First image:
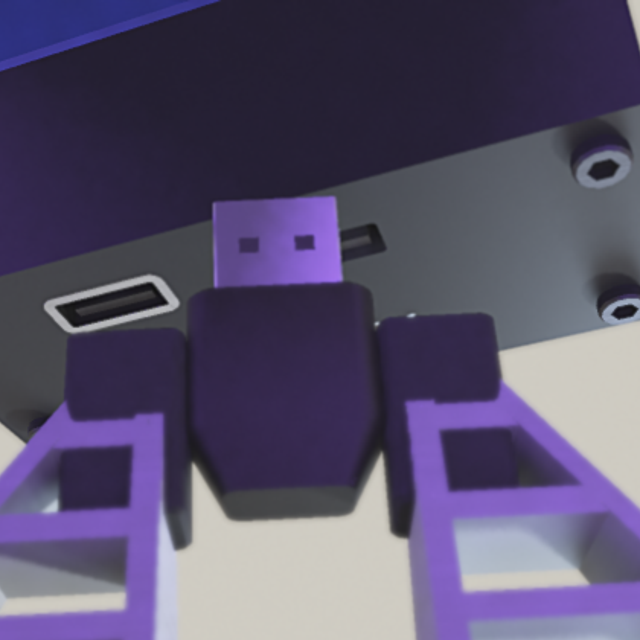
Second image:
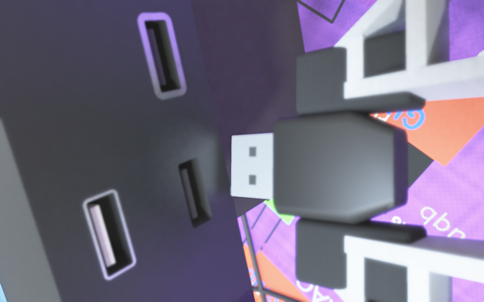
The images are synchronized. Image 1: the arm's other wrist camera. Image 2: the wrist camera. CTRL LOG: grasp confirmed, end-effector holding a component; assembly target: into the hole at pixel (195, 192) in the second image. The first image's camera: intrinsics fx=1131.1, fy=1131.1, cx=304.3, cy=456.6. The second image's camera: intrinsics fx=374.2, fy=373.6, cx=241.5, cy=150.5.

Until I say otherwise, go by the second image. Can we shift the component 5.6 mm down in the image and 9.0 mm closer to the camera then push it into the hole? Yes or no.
No. Roll the component 18° counterclockwise, as seen from its back end. Then make that move, and slide it straight in.
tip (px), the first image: (275, 212)
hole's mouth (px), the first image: (325, 251)
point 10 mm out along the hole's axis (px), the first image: (331, 328)
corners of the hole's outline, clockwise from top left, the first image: (261, 251), (375, 221), (388, 250), (278, 278)
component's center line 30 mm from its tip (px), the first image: (288, 483)
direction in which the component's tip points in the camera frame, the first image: [-0.05, -0.88, 0.47]
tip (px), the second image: (238, 165)
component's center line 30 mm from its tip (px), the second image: (387, 167)
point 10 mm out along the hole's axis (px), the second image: (234, 195)
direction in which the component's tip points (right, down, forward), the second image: [-0.75, 0.02, 0.67]
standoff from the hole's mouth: 2.3 mm
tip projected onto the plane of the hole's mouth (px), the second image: (230, 165)
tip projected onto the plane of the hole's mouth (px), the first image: (274, 195)
